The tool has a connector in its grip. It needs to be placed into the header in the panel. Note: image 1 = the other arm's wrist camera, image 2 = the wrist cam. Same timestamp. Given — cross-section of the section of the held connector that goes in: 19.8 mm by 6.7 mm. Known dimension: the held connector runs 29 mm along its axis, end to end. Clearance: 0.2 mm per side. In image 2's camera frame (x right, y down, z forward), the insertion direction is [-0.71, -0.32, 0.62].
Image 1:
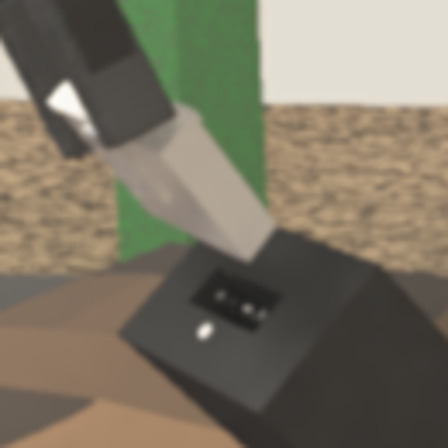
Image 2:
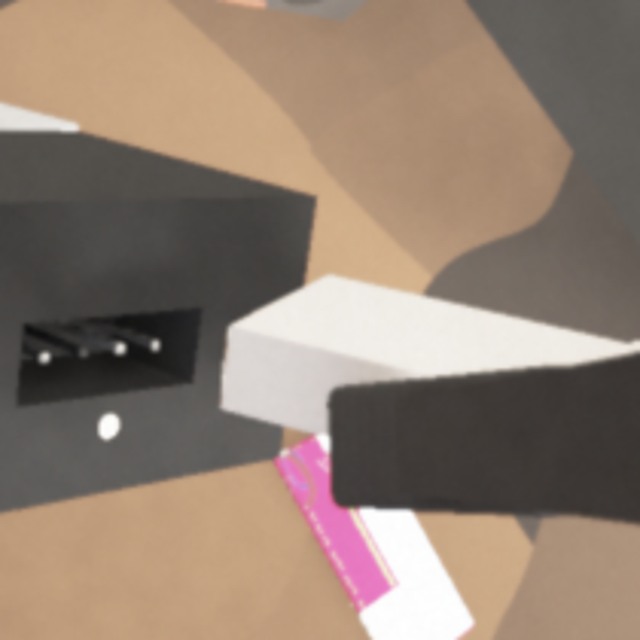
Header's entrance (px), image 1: (234, 299)
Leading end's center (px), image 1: (213, 220)
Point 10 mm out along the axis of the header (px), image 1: (193, 258)
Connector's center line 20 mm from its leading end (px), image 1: (151, 144)
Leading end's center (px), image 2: (274, 337)
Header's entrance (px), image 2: (113, 355)
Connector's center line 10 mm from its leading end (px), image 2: (388, 365)
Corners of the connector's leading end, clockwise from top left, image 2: (227, 324), (325, 274), (315, 347), (217, 407)
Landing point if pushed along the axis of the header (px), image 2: (159, 295)
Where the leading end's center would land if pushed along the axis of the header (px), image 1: (272, 279)

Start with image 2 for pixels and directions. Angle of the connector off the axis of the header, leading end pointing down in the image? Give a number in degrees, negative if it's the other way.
6

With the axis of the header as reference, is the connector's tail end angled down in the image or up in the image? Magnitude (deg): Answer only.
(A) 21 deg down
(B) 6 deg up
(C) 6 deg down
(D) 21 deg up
B

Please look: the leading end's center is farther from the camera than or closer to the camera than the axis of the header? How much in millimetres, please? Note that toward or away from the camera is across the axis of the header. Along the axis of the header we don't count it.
Farther, 3 mm

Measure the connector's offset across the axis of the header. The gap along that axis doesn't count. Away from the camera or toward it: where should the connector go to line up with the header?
Toward it

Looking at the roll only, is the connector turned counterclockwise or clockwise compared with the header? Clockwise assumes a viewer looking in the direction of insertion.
Counterclockwise

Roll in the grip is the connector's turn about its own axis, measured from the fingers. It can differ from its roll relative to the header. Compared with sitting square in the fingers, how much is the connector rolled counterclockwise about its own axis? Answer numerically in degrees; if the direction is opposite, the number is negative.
3

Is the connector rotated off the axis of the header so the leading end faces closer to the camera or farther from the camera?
Closer

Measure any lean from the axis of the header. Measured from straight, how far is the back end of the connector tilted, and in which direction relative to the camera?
19°, away from the camera
